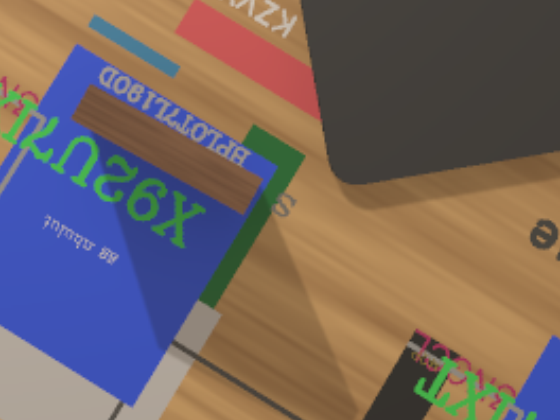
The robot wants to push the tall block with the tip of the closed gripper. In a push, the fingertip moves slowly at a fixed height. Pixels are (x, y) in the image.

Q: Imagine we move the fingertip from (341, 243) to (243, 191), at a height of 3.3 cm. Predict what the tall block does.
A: It slides along with almost no turn.
